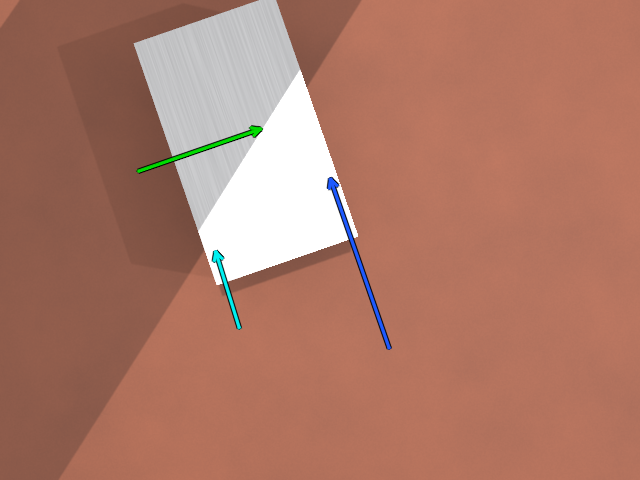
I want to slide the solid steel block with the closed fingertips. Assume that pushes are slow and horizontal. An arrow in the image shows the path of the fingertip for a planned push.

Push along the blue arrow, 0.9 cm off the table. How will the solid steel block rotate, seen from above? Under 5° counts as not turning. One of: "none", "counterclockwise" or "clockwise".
counterclockwise

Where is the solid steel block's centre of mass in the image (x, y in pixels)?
[250, 146]
